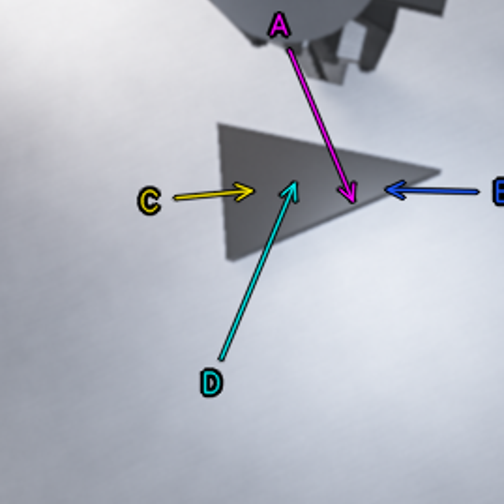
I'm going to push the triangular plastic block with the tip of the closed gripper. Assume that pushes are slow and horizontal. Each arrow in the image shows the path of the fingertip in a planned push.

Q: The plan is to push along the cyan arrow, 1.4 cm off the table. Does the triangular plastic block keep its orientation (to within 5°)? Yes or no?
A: No
